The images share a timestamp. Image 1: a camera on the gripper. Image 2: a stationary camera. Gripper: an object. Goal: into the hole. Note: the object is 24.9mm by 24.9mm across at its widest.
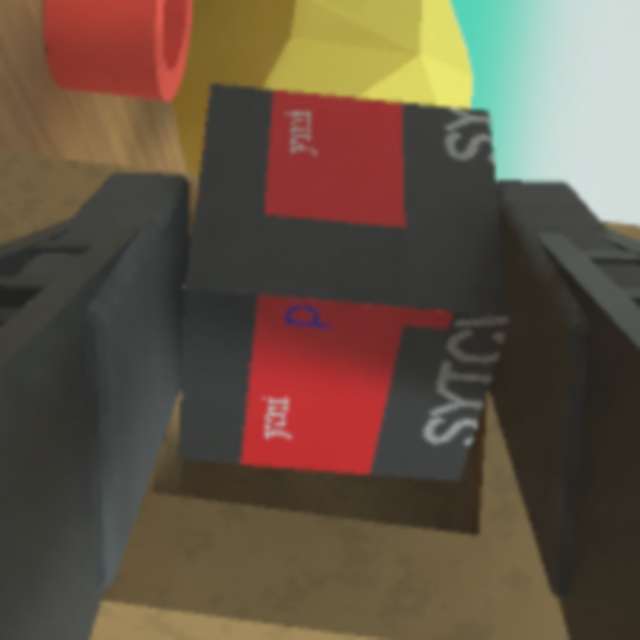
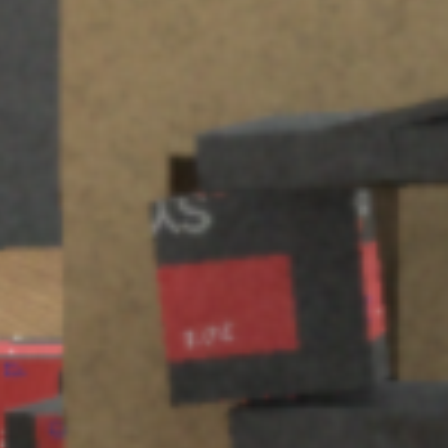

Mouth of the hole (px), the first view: (334, 388)
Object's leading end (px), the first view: (322, 362)
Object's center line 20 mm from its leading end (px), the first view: (347, 208)
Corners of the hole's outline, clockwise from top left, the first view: (213, 263), (494, 296), (479, 536), (151, 492)
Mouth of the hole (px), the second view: (283, 272)
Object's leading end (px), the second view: (281, 286)
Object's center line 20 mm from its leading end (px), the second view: (264, 293)
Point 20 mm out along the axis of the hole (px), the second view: (266, 291)
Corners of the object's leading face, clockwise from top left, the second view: (172, 197), (368, 177), (389, 374), (194, 394)
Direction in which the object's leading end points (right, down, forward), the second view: [0.09, -0.11, 0.99]
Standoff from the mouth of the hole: 3.7 mm
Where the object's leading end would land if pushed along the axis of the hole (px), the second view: (284, 282)
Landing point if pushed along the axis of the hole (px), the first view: (321, 387)
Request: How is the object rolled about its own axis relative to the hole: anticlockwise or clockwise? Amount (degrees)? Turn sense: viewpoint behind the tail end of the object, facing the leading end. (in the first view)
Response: Anticlockwise, 7°
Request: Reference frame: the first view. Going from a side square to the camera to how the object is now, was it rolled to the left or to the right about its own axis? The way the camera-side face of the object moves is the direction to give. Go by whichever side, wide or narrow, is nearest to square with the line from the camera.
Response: Right
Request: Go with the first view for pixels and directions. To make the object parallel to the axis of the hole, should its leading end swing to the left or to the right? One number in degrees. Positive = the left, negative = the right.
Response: -4
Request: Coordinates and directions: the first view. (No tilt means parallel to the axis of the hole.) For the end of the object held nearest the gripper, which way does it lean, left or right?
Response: right
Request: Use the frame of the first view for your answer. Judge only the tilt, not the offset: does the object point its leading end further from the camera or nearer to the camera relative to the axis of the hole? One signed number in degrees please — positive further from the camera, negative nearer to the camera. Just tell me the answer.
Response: 1
